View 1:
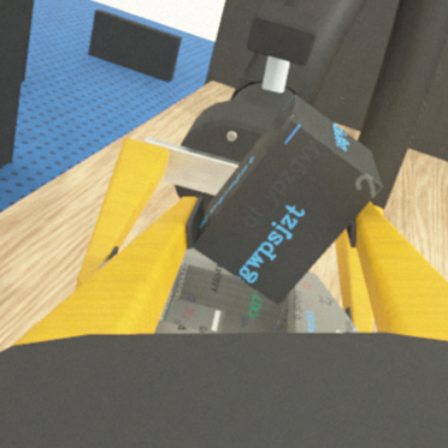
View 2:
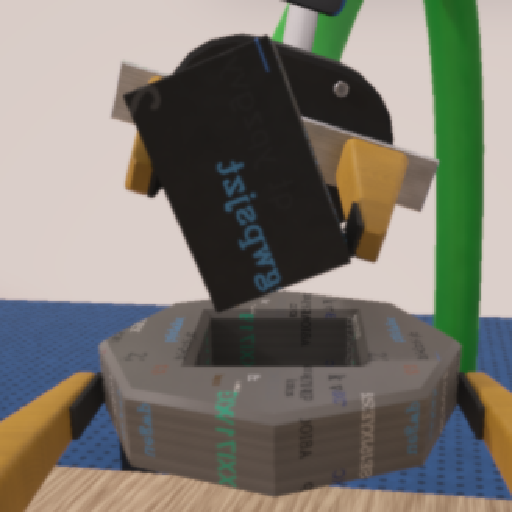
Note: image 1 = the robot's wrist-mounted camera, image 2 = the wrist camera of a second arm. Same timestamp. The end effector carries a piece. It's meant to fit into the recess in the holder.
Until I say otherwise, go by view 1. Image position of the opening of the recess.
(233, 299)
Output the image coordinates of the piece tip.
(240, 252)
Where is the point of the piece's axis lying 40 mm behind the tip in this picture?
(320, 155)
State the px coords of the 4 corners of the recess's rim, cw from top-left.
(185, 258), (290, 285), (289, 349), (163, 316)
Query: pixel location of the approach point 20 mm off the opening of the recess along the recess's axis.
(249, 244)
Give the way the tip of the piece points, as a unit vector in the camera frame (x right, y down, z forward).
[-0.60, 0.74, 0.29]
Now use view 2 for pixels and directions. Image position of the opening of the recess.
(279, 334)
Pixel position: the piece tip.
(285, 273)
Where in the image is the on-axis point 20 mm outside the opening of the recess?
(278, 252)
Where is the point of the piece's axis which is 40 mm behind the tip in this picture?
(217, 101)
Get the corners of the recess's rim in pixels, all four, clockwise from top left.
(210, 311), (352, 311), (362, 363), (191, 363)
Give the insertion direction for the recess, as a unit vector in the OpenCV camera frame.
[0.00, 0.93, 0.38]
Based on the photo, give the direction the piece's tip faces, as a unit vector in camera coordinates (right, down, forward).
[0.36, 0.88, 0.32]
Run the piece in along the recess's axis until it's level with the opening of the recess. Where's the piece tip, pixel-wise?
(286, 337)
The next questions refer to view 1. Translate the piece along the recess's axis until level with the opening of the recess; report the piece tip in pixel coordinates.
(228, 295)
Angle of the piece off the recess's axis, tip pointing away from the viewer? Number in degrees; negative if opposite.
1
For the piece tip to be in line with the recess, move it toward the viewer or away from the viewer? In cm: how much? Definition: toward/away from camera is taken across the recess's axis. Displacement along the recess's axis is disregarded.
Toward, 0.2 cm
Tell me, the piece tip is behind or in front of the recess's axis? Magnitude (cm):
Behind, 0.2 cm
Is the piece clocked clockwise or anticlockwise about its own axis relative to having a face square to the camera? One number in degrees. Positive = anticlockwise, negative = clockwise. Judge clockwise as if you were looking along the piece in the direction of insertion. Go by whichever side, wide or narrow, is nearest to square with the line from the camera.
13
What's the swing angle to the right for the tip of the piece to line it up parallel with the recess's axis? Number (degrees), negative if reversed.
21
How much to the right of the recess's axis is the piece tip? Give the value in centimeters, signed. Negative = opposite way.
-0.2
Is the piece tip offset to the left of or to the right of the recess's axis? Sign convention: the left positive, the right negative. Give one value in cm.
0.2
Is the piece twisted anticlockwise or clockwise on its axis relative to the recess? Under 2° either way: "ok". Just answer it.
ok
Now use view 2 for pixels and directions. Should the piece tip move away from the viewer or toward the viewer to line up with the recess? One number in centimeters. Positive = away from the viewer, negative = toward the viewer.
0.2
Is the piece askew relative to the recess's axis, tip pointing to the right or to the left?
Right
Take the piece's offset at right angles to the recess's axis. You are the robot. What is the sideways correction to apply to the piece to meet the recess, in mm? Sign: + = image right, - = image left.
-2 mm
